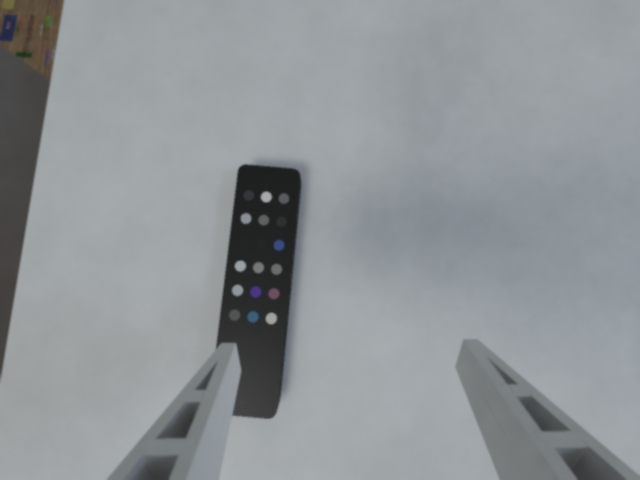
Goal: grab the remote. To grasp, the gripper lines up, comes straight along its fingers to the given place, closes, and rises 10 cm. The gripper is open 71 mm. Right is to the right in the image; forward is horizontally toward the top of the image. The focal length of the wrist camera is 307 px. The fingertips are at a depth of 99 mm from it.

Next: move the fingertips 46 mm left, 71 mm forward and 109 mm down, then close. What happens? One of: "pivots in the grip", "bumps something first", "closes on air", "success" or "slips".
success

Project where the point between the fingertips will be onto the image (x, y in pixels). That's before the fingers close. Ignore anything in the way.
[265, 208]

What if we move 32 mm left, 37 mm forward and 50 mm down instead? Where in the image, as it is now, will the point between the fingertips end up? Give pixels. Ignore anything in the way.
[273, 252]

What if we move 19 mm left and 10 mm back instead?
[288, 387]
